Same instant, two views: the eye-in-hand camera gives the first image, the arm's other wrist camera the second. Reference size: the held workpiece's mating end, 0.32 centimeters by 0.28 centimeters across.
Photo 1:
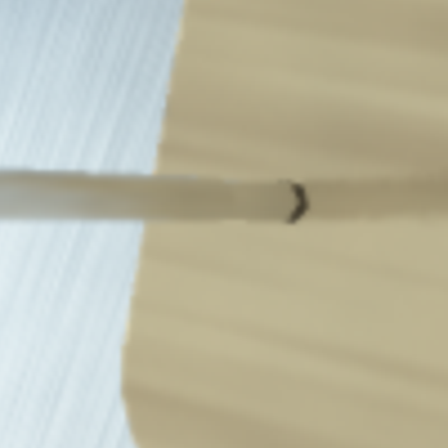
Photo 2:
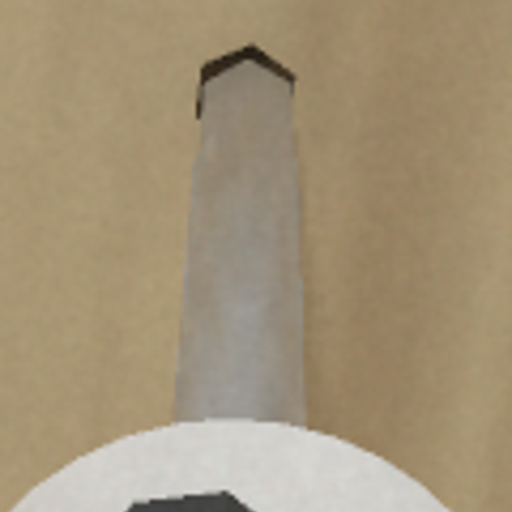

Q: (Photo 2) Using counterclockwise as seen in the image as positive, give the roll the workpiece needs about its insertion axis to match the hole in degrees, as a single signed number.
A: -7

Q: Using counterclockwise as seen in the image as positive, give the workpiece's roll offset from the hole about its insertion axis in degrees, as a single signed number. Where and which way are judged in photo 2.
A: 7

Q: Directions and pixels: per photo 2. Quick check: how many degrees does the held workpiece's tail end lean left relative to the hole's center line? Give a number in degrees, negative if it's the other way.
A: 1

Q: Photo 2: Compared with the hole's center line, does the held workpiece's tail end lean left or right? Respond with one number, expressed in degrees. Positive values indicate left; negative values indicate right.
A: 1

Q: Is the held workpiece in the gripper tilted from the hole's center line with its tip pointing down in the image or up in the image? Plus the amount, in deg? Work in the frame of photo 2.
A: 3° down
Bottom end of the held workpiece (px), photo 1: (280, 201)
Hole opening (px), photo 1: (287, 202)
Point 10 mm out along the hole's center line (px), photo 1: (228, 199)
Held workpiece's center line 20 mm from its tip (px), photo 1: (139, 197)
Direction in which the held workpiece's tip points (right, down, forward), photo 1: [0.61, 0.05, 0.79]
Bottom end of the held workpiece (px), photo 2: (247, 107)
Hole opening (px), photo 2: (245, 96)
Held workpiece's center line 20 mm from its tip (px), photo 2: (243, 256)
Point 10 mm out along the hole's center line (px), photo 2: (248, 181)
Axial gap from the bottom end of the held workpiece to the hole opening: 1.3 mm
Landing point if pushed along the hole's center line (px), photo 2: (247, 96)
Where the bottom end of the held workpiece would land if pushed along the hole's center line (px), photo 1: (287, 201)

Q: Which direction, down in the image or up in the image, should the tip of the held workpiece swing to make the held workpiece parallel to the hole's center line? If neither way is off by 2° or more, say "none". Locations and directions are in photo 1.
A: none

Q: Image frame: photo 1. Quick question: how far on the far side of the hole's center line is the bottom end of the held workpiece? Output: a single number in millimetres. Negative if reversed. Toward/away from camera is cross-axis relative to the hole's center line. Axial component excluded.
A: 0.0
